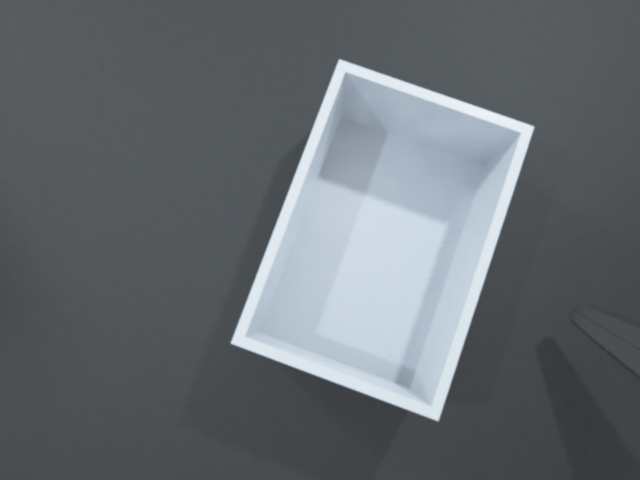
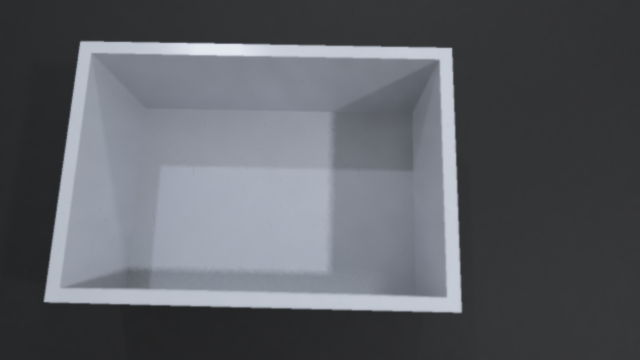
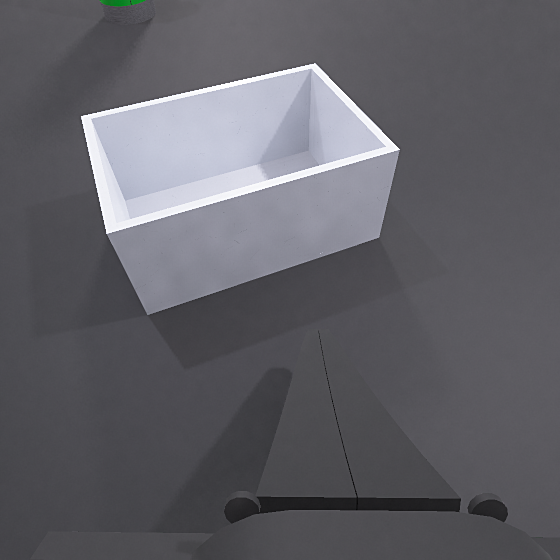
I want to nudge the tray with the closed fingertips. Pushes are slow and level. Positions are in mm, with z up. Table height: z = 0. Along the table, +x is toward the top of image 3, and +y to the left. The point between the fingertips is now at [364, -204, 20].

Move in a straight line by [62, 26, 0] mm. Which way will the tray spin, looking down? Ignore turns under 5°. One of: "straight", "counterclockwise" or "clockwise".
straight

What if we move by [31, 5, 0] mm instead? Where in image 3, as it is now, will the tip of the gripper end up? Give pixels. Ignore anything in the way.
[302, 268]

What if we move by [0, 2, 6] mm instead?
[314, 324]
